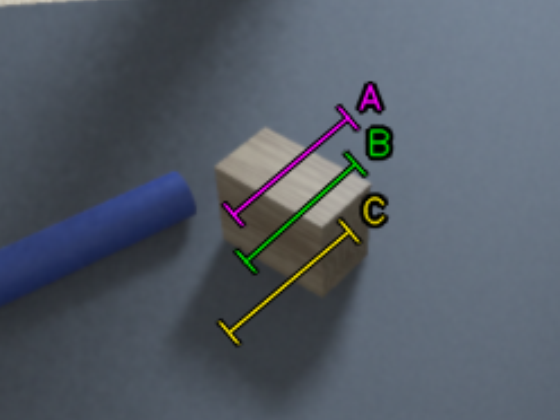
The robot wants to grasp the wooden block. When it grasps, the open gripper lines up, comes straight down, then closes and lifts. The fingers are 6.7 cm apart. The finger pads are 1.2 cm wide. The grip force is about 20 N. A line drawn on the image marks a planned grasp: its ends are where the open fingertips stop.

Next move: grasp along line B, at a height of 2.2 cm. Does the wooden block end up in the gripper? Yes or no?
Yes
